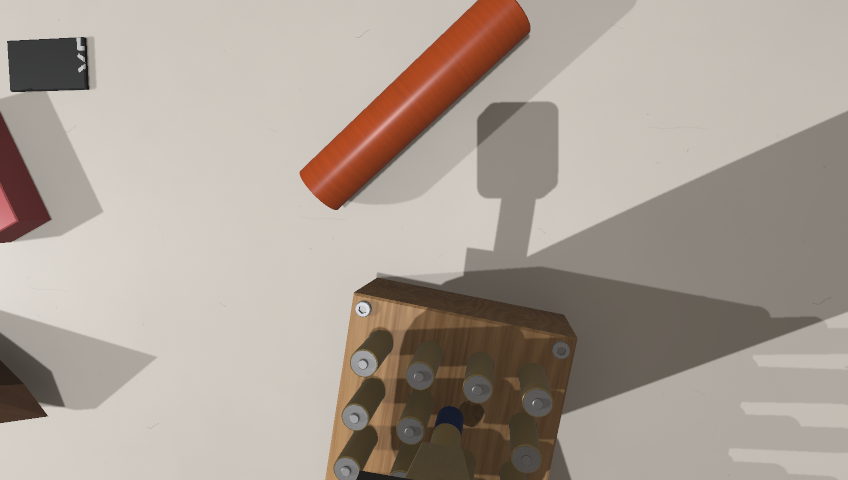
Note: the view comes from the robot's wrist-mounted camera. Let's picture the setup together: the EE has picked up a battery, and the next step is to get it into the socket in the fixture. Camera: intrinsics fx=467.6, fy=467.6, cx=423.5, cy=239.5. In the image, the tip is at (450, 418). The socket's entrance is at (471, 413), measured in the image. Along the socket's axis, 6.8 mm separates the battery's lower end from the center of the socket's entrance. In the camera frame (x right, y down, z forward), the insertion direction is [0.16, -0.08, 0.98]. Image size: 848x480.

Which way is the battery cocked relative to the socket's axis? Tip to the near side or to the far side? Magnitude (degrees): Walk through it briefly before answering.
If it were straight, the battery would be seen about 26° from end-on
It's seen about 31° from end-on
Its back end leans 31 - 26 = 5° to the far side, so its tip points to the near side
=> near side, 5 deg
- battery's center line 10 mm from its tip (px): (447, 432)
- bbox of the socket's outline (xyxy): [457, 400, 484, 426]
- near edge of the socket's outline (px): (473, 401)
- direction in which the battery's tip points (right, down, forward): [0.17, -0.17, 0.97]
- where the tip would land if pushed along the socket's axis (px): (452, 410)
